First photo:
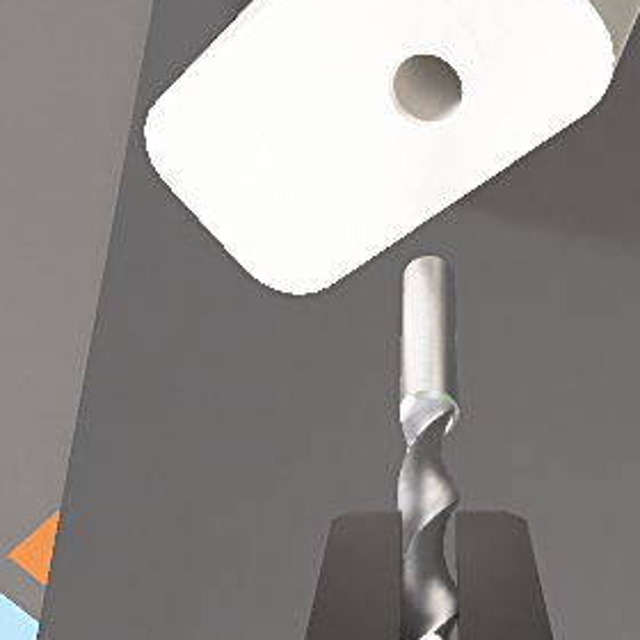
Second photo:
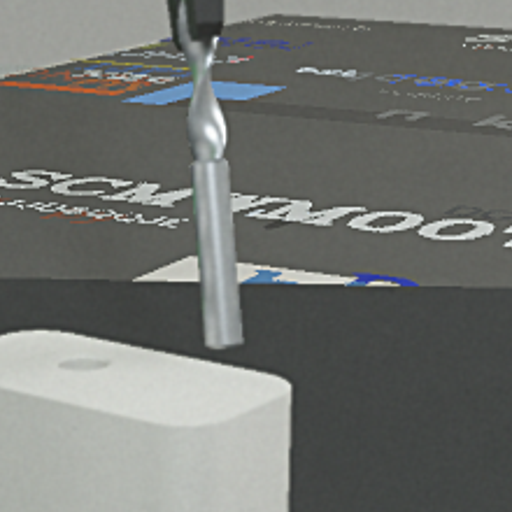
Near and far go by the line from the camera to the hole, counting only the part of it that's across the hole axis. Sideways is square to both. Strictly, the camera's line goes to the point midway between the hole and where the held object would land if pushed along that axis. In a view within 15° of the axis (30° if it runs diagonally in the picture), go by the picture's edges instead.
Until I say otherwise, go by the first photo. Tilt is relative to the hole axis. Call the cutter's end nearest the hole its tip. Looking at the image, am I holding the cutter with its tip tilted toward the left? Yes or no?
Yes
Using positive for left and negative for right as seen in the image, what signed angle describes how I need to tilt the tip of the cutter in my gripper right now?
-13°
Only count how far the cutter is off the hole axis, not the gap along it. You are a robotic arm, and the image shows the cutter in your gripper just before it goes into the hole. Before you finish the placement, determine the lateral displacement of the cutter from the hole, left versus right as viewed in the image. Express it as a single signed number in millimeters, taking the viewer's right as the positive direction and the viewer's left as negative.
+10.9 mm
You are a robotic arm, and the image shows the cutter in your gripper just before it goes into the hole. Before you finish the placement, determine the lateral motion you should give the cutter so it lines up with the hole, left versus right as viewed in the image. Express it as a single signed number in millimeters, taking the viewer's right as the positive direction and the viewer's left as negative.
-10.9 mm
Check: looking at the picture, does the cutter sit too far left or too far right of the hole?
Too far right
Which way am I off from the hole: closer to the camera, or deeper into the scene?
Deeper into the scene.
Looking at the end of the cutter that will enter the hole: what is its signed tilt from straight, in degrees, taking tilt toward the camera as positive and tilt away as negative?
-9°
